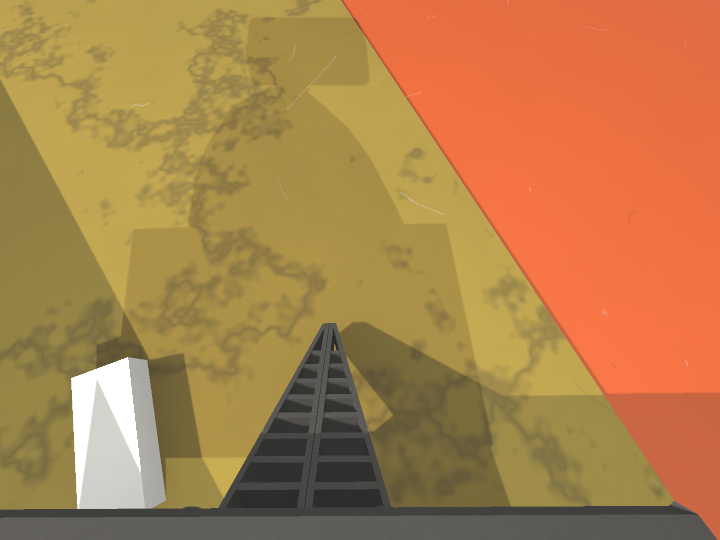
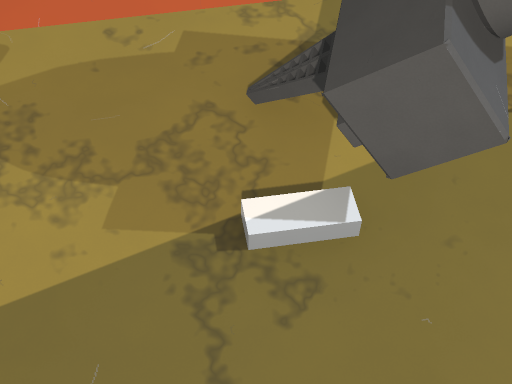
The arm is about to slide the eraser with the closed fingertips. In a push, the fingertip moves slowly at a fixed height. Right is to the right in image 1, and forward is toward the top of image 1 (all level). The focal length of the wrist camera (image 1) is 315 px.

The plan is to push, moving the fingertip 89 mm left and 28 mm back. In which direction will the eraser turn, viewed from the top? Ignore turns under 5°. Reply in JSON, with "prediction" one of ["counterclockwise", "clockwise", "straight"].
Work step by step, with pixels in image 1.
The push goes from (330, 330) to (94, 405).
In image 1, it goes mostly left.
The center of mass is at (117, 438).
The push's line passes above the center of mass.
Pushing left, above the center of mass, turns it counterclockwise.
Answer: {"prediction": "counterclockwise"}

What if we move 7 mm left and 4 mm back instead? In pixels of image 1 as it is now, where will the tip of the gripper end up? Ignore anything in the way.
(312, 342)
